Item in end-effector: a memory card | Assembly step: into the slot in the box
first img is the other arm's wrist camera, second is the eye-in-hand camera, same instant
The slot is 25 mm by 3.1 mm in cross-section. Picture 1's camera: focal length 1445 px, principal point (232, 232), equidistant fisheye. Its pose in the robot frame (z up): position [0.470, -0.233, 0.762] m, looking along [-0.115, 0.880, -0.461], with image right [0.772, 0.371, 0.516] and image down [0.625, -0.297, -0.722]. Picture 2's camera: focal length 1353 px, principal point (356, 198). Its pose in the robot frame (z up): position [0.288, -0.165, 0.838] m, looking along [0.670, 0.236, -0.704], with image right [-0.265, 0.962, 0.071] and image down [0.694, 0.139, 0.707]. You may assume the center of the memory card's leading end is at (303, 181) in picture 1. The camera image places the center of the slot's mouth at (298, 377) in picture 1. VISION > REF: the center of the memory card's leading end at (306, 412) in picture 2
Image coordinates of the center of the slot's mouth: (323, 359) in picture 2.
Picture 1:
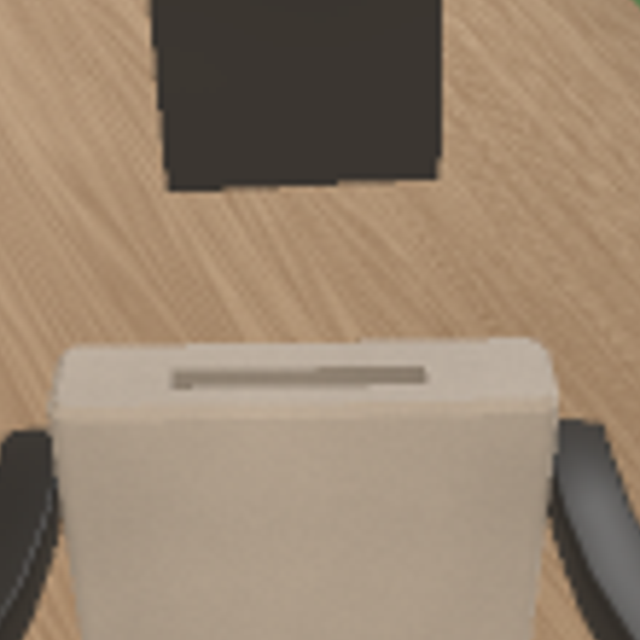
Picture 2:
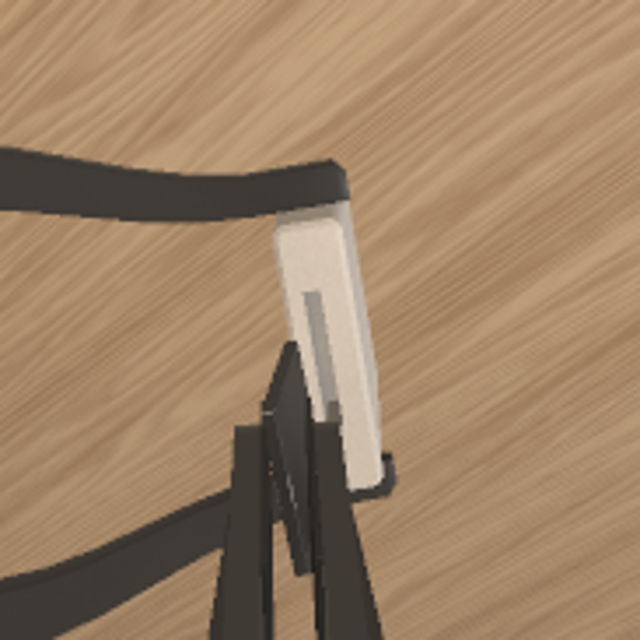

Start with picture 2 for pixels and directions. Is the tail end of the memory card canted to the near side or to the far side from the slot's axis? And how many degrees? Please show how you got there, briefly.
Leading end at (306, 412)
30 mm back along its center line: (286, 490)
If it were straight, that would be at (299, 491)
The difference has a component of 0.4 px to the near side
At about 6.84 px/mm, that's 0.4 / 6.84 = 0.1 mm
Its tail end leans asin(0.1 / 30) = 0° that way
Final answer: 0°
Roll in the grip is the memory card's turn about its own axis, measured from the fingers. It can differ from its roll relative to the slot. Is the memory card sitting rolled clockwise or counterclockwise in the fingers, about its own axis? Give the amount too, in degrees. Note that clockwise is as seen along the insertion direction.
10° counterclockwise
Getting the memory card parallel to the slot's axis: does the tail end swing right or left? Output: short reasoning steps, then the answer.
Leading end at (306, 412)
30 mm back along its center line: (286, 490)
If it were straight, that would be at (299, 491)
The difference has a component of 12.6 px left
At about 7.28 px/mm, that's 12.6 / 7.28 = 1.7 mm
Its tail end leans asin(1.7 / 30) = 3° that way, so its leading end points right
Final answer: Right
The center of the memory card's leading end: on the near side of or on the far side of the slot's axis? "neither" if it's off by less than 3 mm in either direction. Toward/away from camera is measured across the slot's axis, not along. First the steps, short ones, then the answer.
Picture 2: leading end at (306, 412), slot at (323, 359)
Picture 1: leading end at (303, 181), slot at (298, 377)
Let g be the gap along the axis, d the offset away from picture 2's camera, and s the offset to the right in picture 2
s ≈ -2.2 mm
In picture 2 it looks 8.5 mm out along the axis: 0.32 g + 0.95 d + 0.01 s = 8.5
In picture 1 it looks 17.2 mm out along the axis: 0.81 g - 0.14 d + 0.57 s = 17.2
Solving: g = 23.0 mm, d = 1.2 mm
Final answer: neither
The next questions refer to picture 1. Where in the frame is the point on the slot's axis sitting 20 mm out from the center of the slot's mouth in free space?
(295, 197)
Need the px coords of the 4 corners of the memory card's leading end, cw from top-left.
(167, 182), (437, 168), (440, 180), (166, 194)
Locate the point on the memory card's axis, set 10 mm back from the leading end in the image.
(299, 80)
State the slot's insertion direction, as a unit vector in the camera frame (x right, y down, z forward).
[0.04, 0.86, 0.50]
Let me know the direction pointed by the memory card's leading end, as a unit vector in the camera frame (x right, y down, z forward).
[0.06, 0.84, 0.55]
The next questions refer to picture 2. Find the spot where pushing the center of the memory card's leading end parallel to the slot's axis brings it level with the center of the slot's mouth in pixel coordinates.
(310, 365)
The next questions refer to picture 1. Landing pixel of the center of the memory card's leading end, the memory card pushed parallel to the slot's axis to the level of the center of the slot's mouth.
(306, 392)
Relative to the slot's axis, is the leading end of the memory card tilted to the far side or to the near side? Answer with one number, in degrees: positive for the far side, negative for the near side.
3
